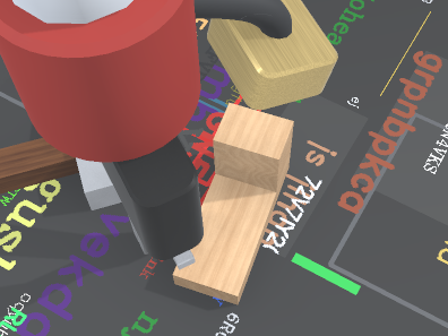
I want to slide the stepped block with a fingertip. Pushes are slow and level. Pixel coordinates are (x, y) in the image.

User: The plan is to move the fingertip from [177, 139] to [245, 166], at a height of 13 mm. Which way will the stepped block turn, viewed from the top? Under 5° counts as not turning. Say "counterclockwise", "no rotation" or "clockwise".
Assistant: clockwise
